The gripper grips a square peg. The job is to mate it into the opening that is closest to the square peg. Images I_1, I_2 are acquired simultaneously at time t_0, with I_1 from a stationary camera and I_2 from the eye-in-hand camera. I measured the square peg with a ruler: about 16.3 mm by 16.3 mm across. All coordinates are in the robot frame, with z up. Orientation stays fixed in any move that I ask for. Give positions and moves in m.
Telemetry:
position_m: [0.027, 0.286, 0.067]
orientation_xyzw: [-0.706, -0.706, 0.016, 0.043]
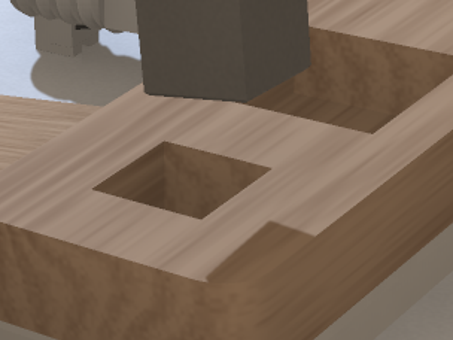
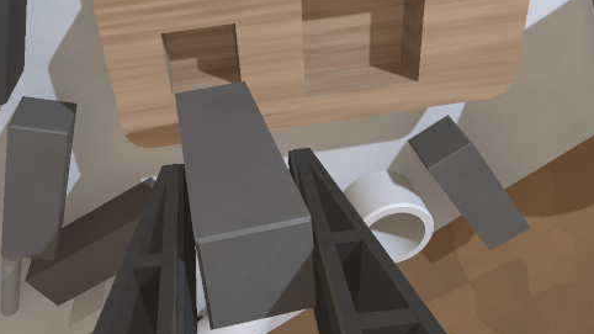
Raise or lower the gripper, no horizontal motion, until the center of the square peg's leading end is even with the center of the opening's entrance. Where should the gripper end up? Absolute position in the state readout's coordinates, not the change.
[0.027, 0.286, 0.051]
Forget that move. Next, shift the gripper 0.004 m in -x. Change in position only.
[-0.004, 0.000, 0.000]
